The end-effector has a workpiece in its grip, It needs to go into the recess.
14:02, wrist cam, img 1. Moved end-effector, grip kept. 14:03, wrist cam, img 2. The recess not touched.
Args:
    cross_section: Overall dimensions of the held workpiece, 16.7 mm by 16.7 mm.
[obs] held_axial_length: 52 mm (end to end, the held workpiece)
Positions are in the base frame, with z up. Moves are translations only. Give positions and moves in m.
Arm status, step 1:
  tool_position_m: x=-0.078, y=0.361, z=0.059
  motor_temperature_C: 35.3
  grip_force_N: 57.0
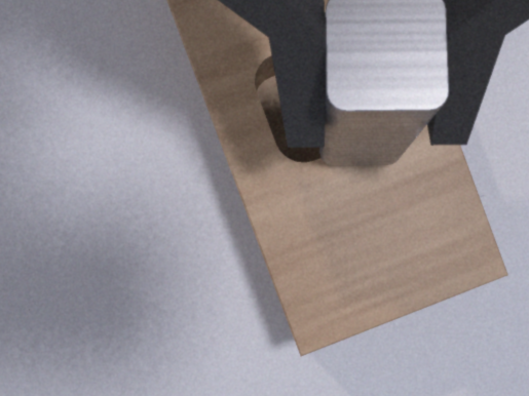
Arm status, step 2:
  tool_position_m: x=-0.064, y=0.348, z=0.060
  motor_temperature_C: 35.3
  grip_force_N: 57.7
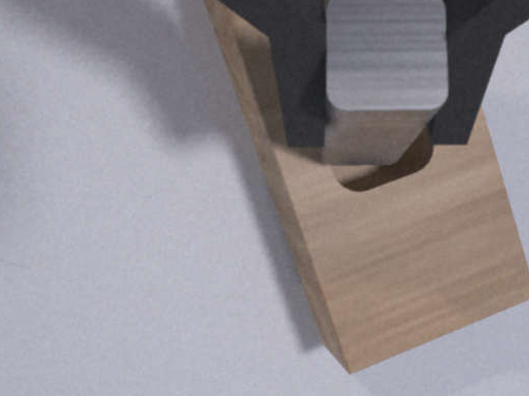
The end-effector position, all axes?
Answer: x=-0.064, y=0.348, z=0.060
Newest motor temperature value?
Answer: 35.3 C
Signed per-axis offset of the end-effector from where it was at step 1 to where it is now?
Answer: x=0.014, y=-0.013, z=0.001
